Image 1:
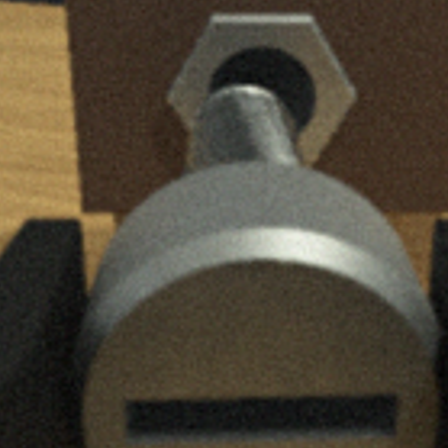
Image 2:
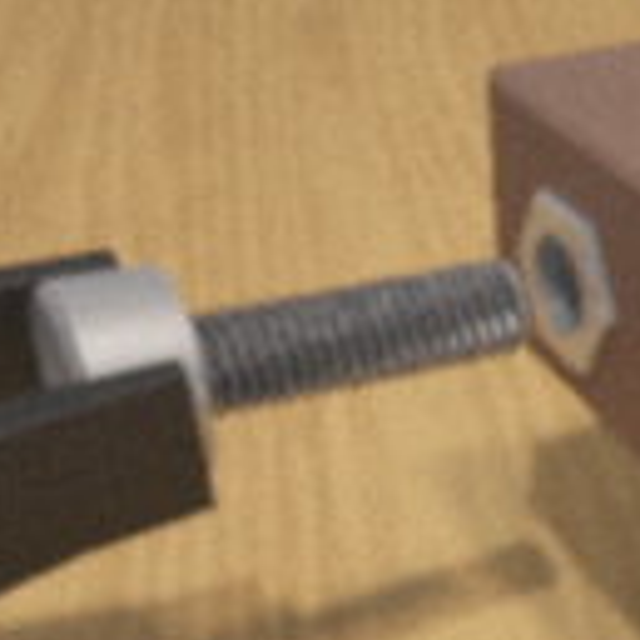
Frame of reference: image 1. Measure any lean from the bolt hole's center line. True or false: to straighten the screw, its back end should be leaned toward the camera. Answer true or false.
false
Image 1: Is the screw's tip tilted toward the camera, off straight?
No.
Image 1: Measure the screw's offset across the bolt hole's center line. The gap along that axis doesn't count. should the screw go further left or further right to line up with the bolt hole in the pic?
further right
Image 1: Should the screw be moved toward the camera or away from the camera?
toward the camera
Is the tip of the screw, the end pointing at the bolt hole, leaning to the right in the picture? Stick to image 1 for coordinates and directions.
No
